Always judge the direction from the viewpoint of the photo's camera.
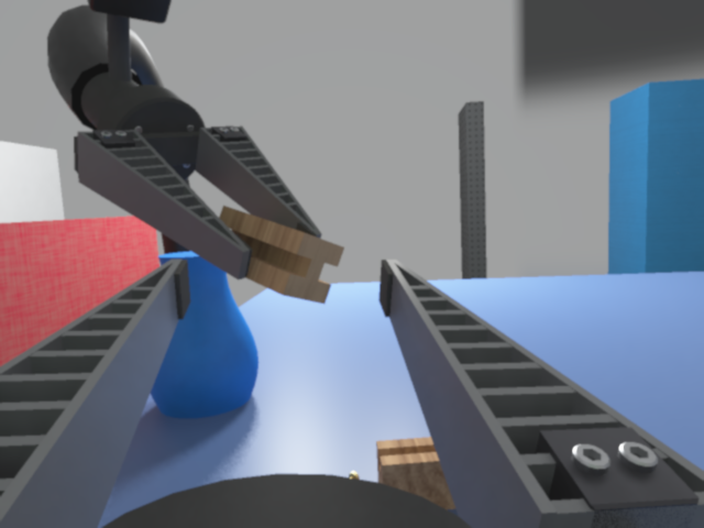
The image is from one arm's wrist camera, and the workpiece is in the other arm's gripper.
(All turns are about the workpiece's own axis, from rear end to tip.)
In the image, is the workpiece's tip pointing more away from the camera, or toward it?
Toward

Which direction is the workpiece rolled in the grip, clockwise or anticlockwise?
Clockwise
